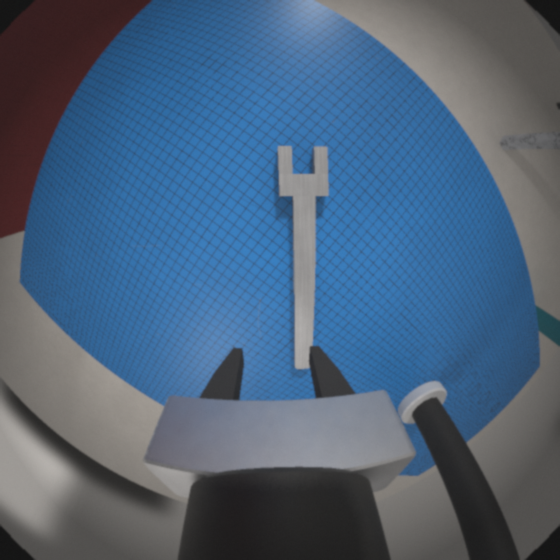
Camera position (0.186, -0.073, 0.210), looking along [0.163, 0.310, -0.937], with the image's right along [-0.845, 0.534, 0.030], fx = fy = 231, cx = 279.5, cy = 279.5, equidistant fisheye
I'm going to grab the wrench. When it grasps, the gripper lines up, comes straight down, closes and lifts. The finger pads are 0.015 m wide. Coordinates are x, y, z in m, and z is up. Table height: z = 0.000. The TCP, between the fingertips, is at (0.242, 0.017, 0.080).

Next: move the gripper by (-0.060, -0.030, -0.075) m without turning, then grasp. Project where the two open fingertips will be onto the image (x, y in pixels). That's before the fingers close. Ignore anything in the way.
(286, 250) and (336, 250)

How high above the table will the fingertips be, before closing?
0.006 m

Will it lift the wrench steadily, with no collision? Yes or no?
Yes
